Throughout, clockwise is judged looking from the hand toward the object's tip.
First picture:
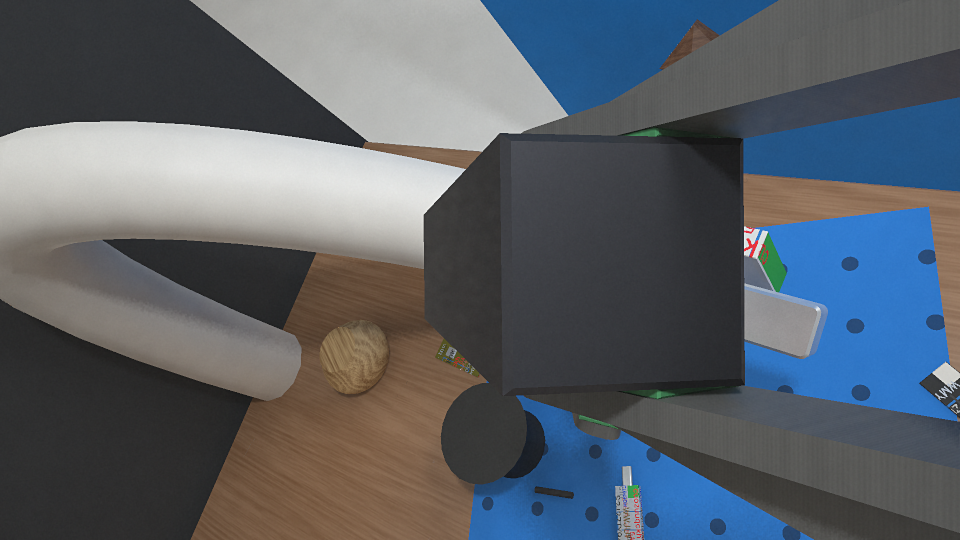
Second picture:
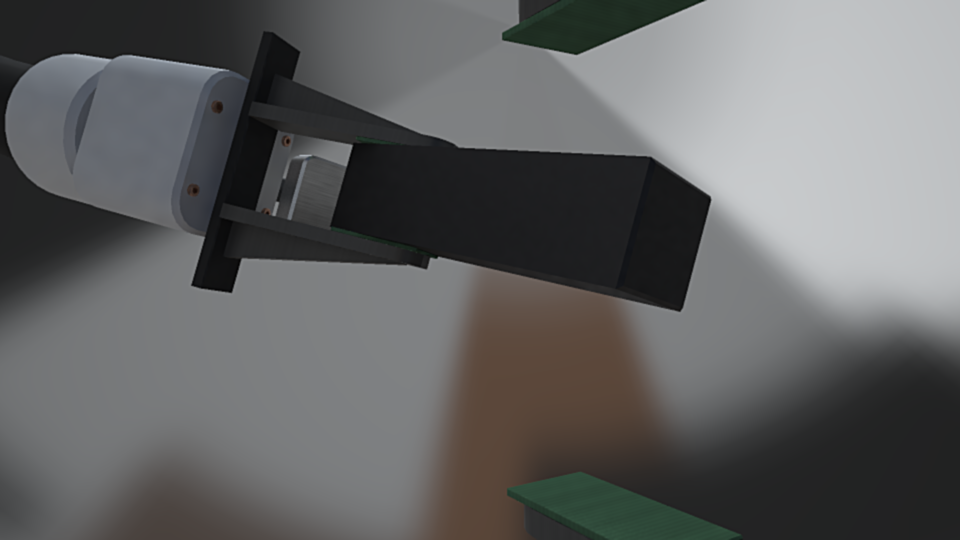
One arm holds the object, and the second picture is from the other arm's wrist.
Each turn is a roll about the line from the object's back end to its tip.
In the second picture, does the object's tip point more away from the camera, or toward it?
Toward
